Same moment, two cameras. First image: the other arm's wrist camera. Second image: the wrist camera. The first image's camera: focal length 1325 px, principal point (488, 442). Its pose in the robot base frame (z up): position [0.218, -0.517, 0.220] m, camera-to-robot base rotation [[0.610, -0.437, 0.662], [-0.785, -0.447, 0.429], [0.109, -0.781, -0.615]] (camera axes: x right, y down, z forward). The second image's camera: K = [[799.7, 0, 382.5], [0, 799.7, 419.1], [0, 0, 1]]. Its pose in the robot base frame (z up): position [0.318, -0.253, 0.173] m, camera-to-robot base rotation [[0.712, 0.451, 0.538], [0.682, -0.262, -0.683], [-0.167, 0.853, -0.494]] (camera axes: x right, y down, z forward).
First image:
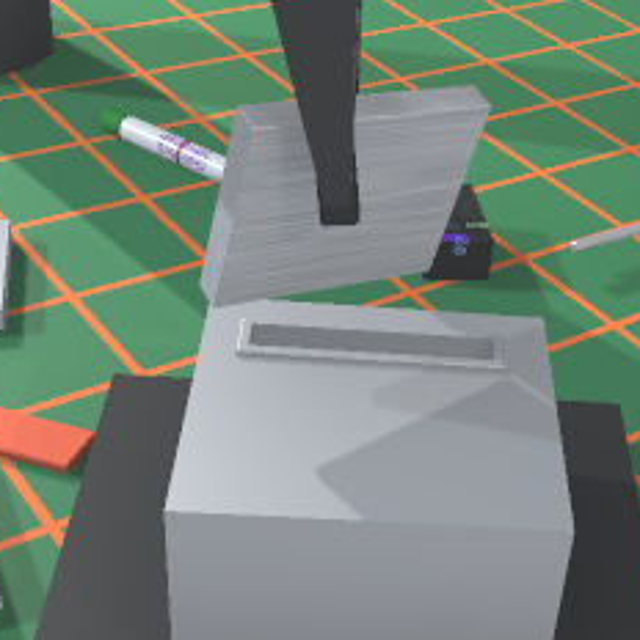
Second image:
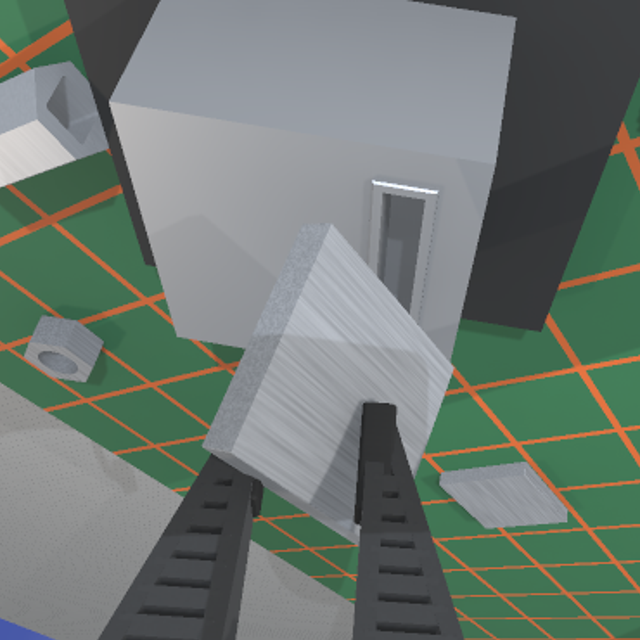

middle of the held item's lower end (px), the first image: (319, 278)
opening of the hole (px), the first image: (373, 341)
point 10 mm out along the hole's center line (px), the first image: (375, 302)
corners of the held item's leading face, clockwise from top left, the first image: (199, 285), (414, 250), (429, 271), (213, 309)
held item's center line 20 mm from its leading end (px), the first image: (341, 204)
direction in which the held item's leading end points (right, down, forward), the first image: [-0.31, 0.64, 0.71]
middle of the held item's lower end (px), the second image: (386, 302)
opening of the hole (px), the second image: (394, 283)
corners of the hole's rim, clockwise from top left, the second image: (382, 192), (425, 199), (404, 353), (371, 347)
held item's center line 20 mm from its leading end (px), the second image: (351, 391)
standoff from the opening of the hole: 15.2 mm
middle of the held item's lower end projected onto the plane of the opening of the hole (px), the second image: (398, 246)
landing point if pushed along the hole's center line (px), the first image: (317, 338)

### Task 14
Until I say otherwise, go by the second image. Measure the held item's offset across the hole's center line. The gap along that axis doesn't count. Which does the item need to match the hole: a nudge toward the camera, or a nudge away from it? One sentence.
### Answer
It needs a nudge away from the camera.

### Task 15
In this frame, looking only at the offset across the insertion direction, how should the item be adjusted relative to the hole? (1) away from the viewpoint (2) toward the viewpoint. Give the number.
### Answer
1

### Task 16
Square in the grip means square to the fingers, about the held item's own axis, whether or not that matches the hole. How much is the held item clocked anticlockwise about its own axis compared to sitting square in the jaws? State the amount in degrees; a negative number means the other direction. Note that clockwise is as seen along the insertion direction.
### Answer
34

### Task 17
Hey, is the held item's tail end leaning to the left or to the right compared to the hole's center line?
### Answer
left

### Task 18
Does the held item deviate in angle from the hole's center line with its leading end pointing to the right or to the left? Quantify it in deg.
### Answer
9° right

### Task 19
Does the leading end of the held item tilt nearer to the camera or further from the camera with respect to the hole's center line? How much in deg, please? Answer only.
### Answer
12° nearer

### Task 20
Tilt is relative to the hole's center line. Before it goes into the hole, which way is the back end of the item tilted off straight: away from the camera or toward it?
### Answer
The back end is tilted 12° away from the camera.

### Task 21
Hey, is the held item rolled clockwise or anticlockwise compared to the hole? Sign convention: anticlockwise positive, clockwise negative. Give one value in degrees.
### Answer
31

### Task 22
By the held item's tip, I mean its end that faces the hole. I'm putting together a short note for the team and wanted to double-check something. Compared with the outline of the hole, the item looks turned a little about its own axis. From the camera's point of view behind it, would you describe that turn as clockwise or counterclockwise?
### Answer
Counterclockwise

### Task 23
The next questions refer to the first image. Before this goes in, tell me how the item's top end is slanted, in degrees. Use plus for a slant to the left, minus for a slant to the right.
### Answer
-11°

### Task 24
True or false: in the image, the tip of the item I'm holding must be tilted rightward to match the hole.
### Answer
True
